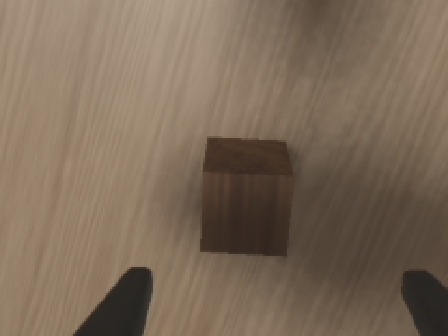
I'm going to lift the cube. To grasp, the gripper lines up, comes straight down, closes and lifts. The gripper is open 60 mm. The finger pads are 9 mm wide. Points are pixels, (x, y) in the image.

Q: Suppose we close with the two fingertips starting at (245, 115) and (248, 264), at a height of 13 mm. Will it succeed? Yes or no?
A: Yes
